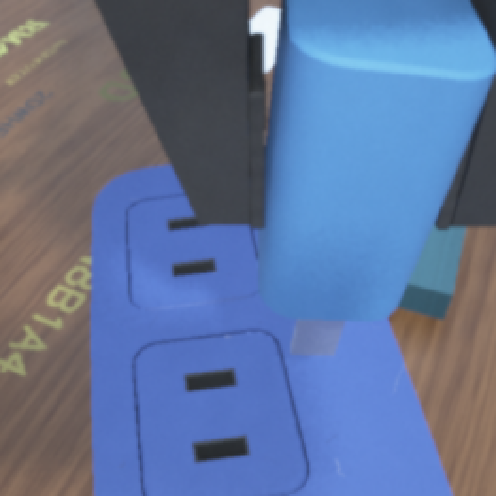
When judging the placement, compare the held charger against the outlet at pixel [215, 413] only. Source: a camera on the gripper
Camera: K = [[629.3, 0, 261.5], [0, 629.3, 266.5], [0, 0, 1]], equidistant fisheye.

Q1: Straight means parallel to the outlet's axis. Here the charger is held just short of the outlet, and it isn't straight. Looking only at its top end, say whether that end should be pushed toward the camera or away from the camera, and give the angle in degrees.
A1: Away from the camera, 7°
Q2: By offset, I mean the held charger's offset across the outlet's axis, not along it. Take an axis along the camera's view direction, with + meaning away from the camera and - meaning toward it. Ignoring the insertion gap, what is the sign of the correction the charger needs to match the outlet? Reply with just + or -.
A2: -
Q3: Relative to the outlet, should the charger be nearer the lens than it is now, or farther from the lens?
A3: Nearer
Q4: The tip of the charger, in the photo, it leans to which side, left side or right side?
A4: left
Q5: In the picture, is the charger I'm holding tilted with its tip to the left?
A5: Yes
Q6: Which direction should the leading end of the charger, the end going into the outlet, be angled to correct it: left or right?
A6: right
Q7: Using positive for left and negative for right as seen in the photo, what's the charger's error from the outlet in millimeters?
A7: -15 mm
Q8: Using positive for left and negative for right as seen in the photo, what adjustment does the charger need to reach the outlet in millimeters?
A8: +15 mm
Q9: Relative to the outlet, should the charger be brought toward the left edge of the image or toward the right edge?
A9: It should be brought toward the left edge.
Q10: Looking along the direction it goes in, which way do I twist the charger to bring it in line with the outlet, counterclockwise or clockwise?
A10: Twist it 10° counterclockwise.
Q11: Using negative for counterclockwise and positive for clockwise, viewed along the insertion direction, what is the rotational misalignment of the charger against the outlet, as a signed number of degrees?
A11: +10°
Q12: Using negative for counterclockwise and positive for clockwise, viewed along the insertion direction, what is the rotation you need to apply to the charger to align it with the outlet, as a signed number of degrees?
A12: -10°
